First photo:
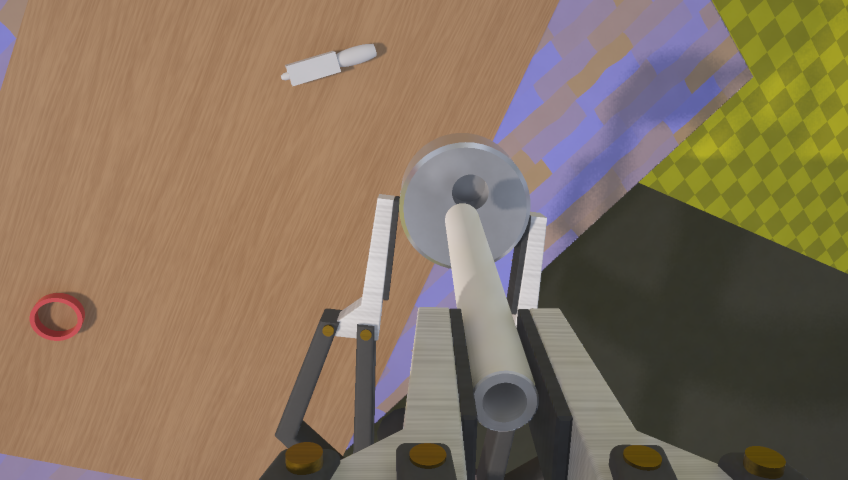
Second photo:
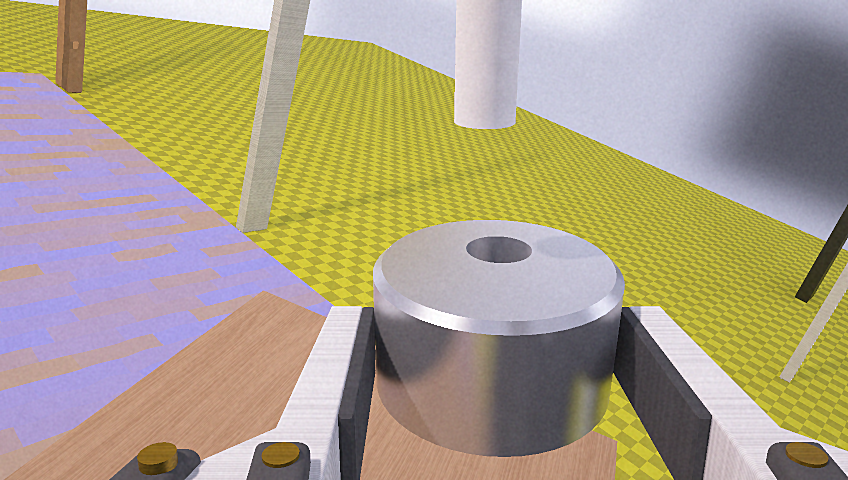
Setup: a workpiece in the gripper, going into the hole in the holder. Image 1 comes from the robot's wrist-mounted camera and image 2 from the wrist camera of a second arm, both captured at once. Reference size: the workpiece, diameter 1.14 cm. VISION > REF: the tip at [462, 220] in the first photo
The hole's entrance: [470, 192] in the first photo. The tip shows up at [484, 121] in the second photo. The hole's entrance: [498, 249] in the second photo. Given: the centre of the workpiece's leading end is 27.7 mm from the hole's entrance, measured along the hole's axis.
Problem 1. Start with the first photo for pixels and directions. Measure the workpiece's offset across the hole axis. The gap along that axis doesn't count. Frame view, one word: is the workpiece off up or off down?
down
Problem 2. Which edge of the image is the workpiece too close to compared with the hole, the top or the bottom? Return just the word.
bottom
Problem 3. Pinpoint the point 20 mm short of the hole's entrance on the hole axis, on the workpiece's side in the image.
[474, 205]
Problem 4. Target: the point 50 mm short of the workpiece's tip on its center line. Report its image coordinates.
[473, 270]
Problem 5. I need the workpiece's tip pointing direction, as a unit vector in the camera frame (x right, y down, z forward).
[-0.01, -0.29, 0.96]
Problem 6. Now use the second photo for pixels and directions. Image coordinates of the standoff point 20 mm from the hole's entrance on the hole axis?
[503, 156]
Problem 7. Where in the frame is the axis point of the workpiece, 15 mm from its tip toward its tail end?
[487, 38]
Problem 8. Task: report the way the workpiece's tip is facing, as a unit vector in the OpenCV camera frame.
[0.00, 0.92, 0.40]
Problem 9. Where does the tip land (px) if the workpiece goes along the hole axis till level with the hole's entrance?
[479, 256]
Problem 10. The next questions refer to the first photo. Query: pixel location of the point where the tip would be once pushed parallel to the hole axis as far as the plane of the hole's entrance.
[457, 200]
